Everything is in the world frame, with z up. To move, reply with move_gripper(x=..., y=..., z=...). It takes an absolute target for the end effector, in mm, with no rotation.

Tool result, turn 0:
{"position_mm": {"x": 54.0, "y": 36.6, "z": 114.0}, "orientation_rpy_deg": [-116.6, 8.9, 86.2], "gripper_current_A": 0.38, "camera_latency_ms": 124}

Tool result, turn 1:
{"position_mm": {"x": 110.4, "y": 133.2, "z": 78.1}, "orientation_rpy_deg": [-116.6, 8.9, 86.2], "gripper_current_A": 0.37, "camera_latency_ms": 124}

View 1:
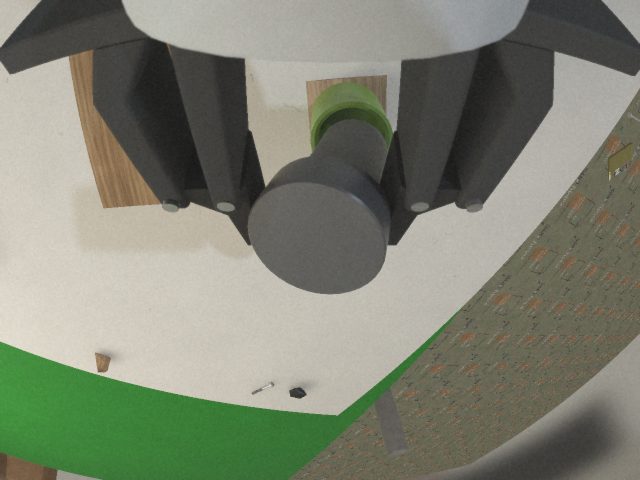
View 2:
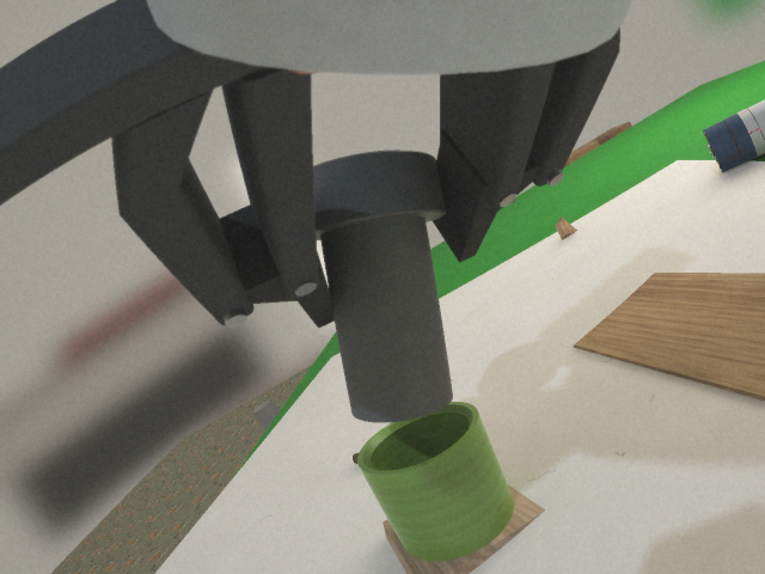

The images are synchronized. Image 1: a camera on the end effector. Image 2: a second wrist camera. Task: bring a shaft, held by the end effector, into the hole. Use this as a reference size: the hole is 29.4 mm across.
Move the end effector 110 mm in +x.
move_gripper(x=220.4, y=133.2, z=78.1)
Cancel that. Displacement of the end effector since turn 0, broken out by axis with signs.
{"x": 56.4, "y": 96.6, "z": -35.9}
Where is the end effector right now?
{"x": 110.4, "y": 133.2, "z": 78.1}
